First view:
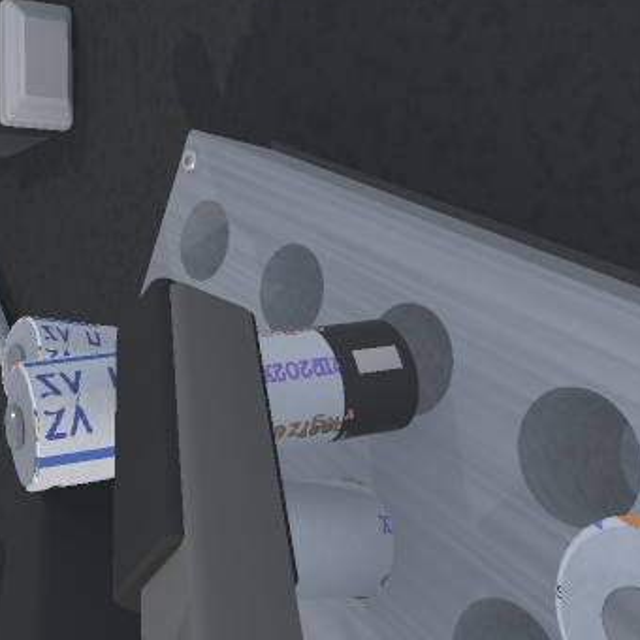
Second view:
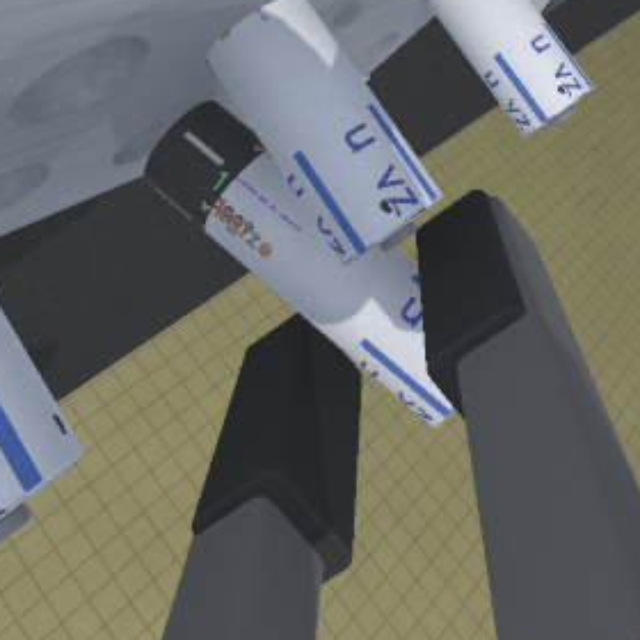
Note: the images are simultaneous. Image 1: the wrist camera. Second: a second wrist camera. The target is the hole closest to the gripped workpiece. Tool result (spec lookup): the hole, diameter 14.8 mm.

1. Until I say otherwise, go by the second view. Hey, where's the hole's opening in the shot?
(160, 135)
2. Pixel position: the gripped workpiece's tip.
(180, 139)
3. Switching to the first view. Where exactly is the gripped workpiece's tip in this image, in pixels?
(387, 373)
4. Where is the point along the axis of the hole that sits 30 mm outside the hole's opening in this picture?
(232, 336)
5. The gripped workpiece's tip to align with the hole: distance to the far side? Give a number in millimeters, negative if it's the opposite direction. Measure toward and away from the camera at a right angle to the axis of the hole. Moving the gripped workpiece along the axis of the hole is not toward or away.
-1.2
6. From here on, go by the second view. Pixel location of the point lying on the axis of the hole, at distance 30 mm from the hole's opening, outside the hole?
(278, 317)
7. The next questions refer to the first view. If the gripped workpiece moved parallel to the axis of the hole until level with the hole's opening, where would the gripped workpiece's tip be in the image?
(400, 375)
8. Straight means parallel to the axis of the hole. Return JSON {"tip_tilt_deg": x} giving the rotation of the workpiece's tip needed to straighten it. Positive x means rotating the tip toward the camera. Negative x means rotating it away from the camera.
{"tip_tilt_deg": -12}
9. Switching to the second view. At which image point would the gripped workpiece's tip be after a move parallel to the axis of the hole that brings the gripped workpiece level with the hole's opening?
(171, 124)
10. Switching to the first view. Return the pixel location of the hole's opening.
(408, 358)
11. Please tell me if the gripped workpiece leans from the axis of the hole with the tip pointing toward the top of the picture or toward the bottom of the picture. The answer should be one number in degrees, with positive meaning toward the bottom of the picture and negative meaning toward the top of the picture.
-12
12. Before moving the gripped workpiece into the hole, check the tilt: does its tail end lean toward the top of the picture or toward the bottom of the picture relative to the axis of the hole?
down
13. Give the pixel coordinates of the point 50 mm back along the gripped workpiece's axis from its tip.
(20, 426)
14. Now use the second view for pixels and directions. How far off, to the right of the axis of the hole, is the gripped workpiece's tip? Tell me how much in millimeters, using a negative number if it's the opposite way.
2.0
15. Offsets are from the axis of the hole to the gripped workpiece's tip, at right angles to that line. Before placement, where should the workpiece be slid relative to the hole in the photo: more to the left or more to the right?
It should be slid more to the left.
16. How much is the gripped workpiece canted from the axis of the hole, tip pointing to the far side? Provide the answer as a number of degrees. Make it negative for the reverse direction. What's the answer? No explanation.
7
